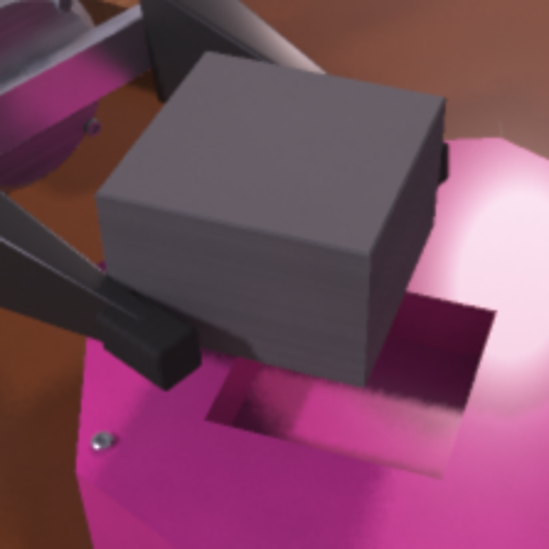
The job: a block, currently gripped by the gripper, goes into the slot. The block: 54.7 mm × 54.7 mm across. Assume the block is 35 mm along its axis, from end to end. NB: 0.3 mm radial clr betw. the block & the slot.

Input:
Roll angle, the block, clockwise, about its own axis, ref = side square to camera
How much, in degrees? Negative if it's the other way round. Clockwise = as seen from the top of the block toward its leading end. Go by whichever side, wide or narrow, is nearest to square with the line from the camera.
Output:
21

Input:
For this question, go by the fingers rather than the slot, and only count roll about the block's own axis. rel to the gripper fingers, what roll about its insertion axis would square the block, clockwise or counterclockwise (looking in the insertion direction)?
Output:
clockwise

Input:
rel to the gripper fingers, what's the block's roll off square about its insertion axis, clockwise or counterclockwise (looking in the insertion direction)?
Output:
counterclockwise

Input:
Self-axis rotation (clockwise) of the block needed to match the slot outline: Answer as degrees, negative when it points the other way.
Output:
0

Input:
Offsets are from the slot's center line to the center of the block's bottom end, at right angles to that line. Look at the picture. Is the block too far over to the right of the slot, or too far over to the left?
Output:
left

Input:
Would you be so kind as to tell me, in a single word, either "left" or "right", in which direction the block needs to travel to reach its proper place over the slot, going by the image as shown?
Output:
right

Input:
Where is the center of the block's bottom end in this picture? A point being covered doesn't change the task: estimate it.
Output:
[282, 275]

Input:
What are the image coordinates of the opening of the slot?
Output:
[357, 363]

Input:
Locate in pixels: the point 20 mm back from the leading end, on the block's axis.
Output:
[280, 202]

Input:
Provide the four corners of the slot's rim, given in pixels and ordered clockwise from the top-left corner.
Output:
[285, 264], [497, 310], [442, 480], [203, 420]

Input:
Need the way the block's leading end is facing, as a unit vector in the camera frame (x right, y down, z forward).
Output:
[-0.01, 0.71, 0.70]

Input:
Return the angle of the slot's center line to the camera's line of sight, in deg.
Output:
44 deg

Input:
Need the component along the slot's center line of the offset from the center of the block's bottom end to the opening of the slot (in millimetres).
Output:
27 mm

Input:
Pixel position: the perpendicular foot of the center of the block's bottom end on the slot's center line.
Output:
[359, 277]

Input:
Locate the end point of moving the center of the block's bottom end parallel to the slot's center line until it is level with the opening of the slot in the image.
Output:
[285, 361]

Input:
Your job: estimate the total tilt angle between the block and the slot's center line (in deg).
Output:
1 deg
